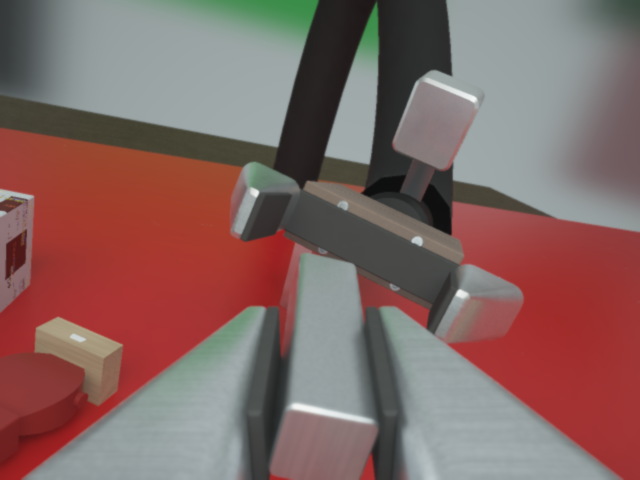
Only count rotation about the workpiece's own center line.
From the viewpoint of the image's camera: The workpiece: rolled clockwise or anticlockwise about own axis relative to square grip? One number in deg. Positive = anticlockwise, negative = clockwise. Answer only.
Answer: -15

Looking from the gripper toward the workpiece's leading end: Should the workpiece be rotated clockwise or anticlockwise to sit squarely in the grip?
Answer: anticlockwise
